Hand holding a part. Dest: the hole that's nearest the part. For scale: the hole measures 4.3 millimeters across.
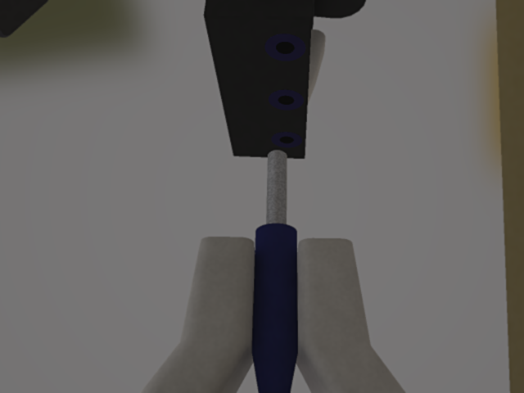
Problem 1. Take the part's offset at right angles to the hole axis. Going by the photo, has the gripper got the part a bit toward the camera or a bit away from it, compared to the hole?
A bit away from the camera, 1.3 mm.
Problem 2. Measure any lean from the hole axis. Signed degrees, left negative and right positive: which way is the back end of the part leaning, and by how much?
+3°
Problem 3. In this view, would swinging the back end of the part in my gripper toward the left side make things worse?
No
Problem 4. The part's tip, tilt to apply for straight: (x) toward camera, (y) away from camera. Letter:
x
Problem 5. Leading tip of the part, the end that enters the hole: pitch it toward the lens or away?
Toward the lens
